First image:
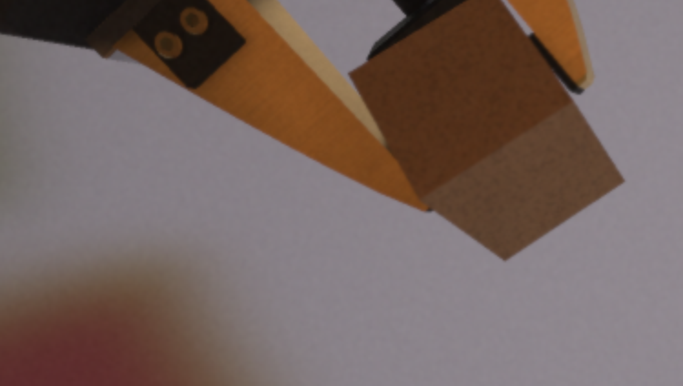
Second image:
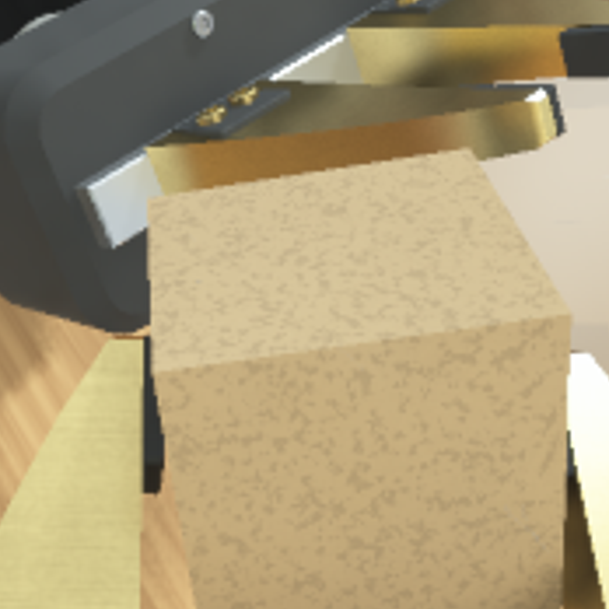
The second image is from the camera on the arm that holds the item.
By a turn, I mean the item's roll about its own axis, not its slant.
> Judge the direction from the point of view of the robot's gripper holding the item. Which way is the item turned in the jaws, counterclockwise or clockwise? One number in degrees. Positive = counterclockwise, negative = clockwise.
12
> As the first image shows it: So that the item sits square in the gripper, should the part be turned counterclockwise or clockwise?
counterclockwise
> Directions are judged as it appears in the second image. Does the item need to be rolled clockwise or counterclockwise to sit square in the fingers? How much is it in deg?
clockwise, 12°
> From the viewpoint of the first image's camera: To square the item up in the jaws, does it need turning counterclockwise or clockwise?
counterclockwise
